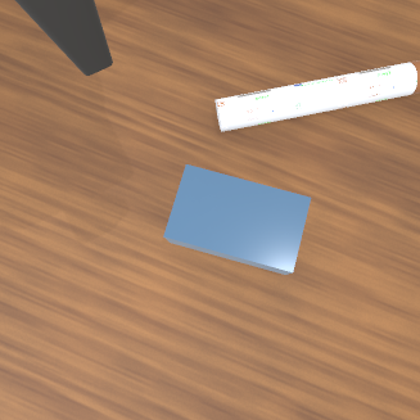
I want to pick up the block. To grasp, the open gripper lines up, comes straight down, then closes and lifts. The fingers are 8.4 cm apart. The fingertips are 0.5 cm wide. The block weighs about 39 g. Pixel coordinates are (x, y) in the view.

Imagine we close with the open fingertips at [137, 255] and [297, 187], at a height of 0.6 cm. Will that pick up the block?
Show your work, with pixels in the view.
Way in: clear.
The fingers overlap it by 1.5 cm from their tips.
Width at the pads: 4.6 cm
Once gripped, the pads press on it about 15° from head-on.
Weight: about 39 g
Center of mass: [237, 221], 0.6 cm horizontally from the middle of where it's gripped
The pads can hold that.
Answer: Yes.
